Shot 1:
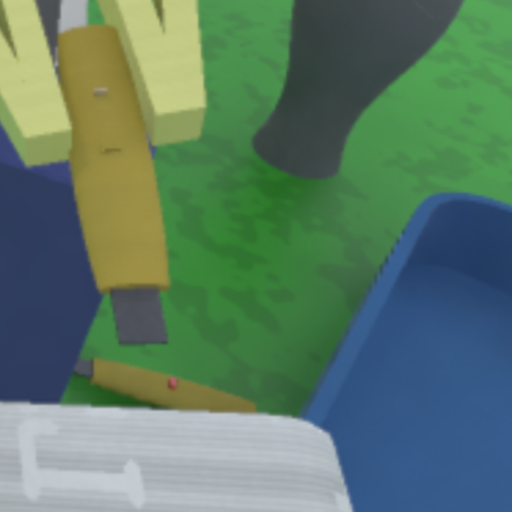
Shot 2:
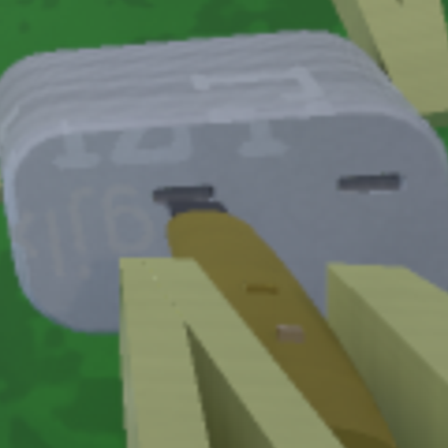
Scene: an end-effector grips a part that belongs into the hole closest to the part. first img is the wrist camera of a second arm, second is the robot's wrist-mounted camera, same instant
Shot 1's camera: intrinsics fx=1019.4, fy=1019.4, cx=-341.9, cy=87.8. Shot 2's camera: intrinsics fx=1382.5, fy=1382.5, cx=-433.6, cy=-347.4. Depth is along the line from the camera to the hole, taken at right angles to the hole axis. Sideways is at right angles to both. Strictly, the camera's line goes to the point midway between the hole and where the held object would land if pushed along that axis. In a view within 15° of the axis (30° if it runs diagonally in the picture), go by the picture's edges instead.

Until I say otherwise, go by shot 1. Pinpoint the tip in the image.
(143, 343)

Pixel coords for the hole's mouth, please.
(148, 433)

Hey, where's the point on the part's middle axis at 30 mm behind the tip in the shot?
(93, 68)

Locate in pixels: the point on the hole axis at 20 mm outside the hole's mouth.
(113, 236)

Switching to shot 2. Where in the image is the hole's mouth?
(183, 194)

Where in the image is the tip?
(194, 204)

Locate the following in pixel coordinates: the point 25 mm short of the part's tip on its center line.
(287, 367)

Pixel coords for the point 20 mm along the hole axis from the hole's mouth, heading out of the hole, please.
(243, 335)

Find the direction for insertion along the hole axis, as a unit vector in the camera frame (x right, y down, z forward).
[0.23, -0.10, 0.97]

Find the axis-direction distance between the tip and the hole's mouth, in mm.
7.3 mm

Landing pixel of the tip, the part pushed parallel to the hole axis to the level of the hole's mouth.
(175, 161)

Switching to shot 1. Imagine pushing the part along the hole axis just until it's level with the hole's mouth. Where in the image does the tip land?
(158, 422)

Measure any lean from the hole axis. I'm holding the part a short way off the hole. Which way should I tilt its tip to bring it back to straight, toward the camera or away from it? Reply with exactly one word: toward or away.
toward

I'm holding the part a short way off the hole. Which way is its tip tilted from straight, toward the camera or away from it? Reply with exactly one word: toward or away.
away

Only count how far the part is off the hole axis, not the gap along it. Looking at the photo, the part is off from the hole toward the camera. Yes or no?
Yes

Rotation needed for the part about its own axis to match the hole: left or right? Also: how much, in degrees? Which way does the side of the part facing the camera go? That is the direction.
Right, 8.5°

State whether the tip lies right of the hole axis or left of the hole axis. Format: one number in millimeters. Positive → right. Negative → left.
+1.0

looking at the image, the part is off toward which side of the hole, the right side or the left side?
the right side

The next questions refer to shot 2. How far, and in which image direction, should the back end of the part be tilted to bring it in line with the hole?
2.7° to the left

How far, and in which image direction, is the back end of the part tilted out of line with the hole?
2.7° to the right
